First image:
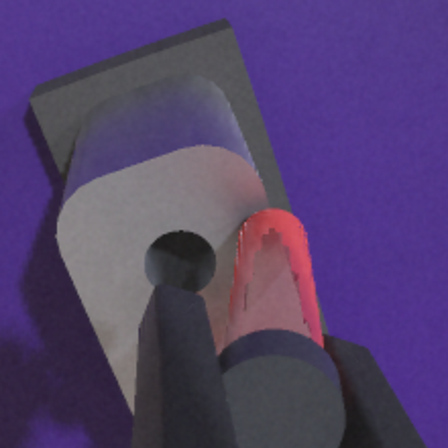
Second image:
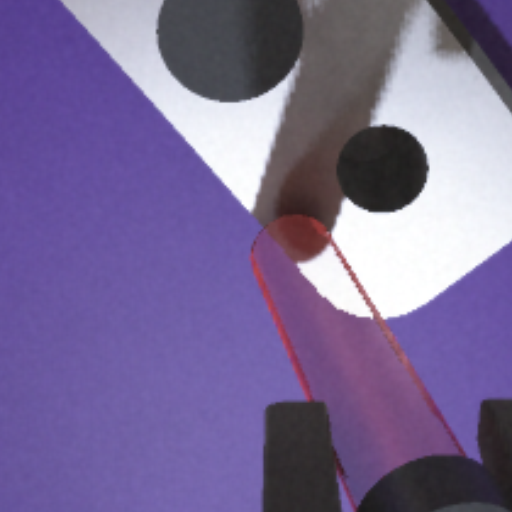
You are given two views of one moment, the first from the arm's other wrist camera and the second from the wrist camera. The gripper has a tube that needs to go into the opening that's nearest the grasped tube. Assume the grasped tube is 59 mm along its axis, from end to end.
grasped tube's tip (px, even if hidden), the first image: (272, 240)
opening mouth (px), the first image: (180, 264)
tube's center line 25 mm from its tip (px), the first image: (273, 293)
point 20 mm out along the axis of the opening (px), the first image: (186, 325)
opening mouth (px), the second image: (382, 169)
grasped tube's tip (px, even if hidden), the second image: (291, 251)
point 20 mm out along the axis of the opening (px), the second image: (403, 219)
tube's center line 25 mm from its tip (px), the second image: (341, 349)
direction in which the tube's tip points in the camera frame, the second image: [-0.21, -0.53, 0.82]
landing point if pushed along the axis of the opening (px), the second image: (290, 243)
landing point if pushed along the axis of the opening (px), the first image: (269, 232)
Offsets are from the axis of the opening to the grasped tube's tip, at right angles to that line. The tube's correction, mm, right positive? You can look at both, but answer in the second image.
13.1 mm
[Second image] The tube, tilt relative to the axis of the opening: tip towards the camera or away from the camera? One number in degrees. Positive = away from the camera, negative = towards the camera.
-6
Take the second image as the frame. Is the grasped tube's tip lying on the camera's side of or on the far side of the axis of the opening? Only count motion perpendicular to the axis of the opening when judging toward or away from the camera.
far side
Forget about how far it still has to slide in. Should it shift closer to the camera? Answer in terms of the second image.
Yes
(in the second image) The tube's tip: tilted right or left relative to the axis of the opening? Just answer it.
left
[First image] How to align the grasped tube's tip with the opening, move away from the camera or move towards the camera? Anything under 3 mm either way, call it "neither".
neither
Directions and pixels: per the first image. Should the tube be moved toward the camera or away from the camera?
away from the camera
